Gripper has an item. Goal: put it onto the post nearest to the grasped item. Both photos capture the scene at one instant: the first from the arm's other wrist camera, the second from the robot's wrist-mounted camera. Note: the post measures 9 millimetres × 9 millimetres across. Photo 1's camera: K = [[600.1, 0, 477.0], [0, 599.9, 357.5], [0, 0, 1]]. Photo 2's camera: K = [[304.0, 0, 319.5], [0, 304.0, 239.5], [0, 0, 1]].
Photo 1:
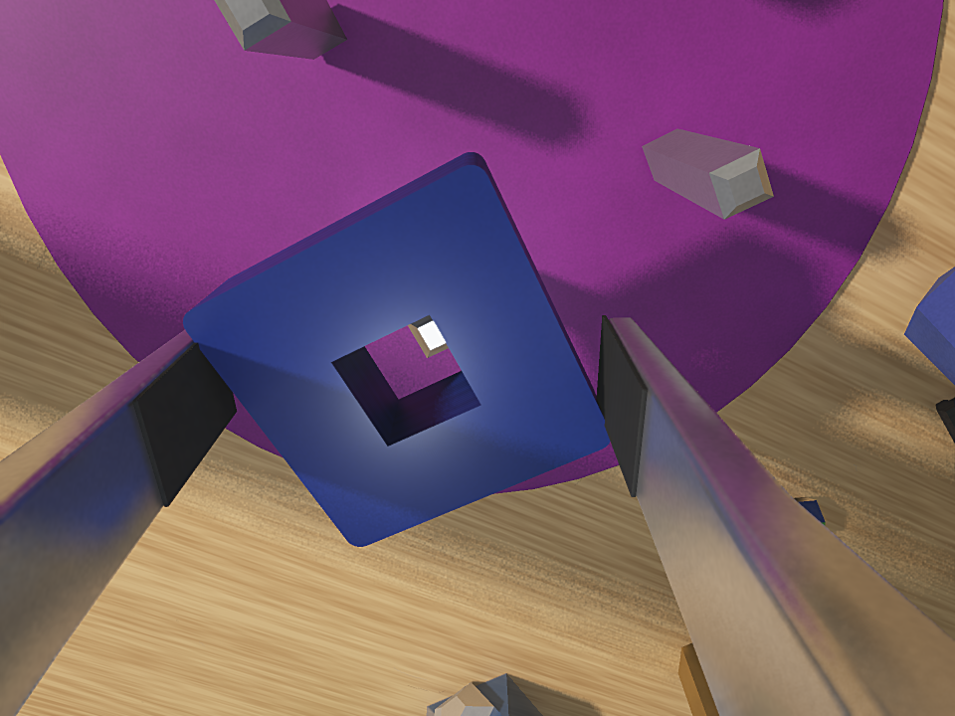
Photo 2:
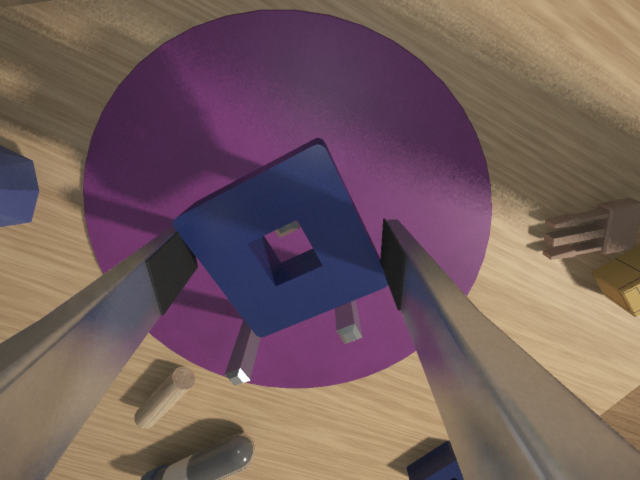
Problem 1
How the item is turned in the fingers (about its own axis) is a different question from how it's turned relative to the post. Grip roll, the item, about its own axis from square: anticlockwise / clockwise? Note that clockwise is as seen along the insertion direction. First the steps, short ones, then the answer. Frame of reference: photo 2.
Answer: Across its leading end, its midline runs from (231, 262) to (354, 203)
Square in the fingers, that would run from (220, 235) to (360, 232)
So it's rolled about 25° anticlockwise
Final answer: anticlockwise

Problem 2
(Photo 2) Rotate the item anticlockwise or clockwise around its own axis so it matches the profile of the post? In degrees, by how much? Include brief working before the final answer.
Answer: Across its leading end, its midline runs from (231, 262) to (354, 203)
Matched to the post, that would run from (231, 262) to (354, 203)
So it's rolled about 0°
Final answer: 0°
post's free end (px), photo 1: (435, 333)
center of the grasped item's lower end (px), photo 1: (416, 343)
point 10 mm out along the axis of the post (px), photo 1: (432, 355)
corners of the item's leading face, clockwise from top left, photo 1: (217, 284), (478, 145), (597, 396), (368, 494)
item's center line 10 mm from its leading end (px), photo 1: (411, 367)
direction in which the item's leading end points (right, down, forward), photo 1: [-0.01, -0.42, 0.91]
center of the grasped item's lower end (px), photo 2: (290, 234)
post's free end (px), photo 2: (283, 225)
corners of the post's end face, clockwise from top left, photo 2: (274, 222), (285, 217), (292, 228), (280, 233)
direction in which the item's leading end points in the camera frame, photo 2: [0.00, -0.42, 0.91]
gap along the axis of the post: 6.2 mm
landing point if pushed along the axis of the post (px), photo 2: (291, 227)
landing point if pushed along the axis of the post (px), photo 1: (419, 329)

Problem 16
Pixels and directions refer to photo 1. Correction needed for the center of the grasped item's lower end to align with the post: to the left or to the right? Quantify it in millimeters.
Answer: 3.2 mm right

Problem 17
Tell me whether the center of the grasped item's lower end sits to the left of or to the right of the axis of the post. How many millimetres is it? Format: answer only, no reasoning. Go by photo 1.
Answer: 3.2 mm left
